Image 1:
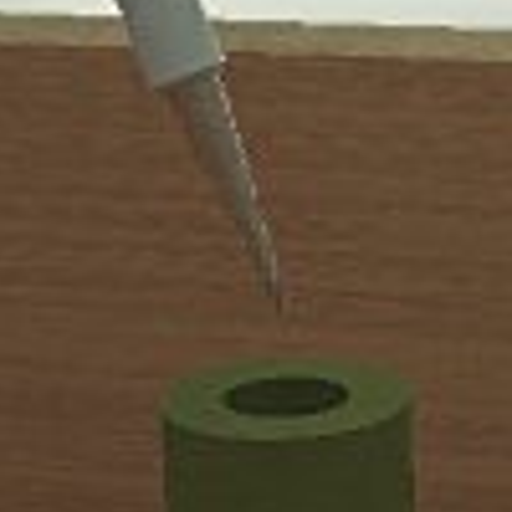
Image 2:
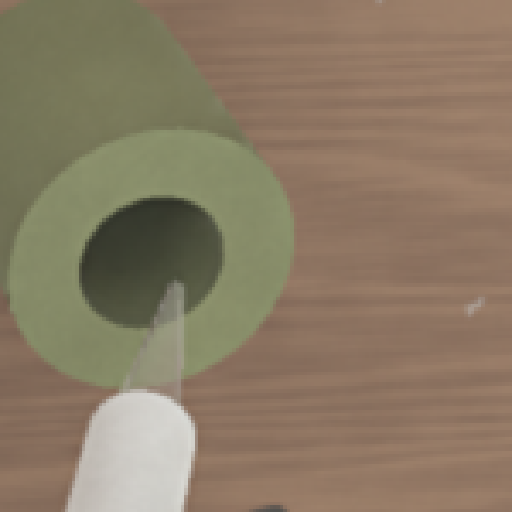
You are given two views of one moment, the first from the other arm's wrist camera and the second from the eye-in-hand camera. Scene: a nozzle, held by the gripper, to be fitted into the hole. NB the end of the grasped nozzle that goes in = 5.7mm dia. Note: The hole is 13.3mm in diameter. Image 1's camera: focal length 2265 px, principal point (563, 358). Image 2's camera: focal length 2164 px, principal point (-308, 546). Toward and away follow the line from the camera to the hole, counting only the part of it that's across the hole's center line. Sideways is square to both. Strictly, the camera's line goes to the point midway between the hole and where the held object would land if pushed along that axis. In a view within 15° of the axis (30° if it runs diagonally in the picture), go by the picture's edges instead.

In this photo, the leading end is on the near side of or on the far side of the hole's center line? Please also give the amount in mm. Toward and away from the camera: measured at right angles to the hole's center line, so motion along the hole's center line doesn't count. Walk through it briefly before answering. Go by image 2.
Image 2: leading end at (176, 288), hole at (151, 263)
Image 1: leading end at (285, 311), hole at (285, 396)
Let g be the gap along the axis, d the offset away from image 2's camera, and s the offset to the right in image 2
s ≈ 0.8 mm
In image 2 it looks 2.9 mm out along the axis: 0.53 g + 0.85 d = 2.9
In image 1 it looks 8.9 mm out along the axis: 0.95 g - 0.31 d + 0.06 s = 8.9
Solving: g = 8.7 mm, d = -2.0 mm
Answer: Near side, 2.0 mm
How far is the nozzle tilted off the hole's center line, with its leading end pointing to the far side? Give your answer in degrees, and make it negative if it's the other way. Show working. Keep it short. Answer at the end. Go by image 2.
Leading end at (176, 288)
30 mm back along its center line: (135, 463)
If it were straight, that would be at (285, 477)
The difference has a component of 67.7 px to the near side
At about 10.68 px/mm, that's 67.7 / 10.68 = 6.3 mm
Its tail end leans asin(6.3 / 30) = 12° that way, so its leading end points to the far side
Answer: 12
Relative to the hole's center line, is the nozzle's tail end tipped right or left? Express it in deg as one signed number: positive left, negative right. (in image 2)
17
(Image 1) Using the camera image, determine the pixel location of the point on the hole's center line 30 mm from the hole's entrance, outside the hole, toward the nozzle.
(272, 112)
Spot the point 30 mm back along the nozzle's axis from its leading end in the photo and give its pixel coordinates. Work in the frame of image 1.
(173, 38)
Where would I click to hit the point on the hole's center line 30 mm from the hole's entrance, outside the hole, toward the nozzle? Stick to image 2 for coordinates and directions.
(252, 439)
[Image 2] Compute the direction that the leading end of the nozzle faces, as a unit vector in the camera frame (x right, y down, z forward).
[0.28, -0.53, 0.80]
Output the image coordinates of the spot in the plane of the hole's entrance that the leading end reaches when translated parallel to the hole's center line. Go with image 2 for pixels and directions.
(149, 242)
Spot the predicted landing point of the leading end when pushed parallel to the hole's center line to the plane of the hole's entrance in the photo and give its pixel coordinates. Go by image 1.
(289, 390)
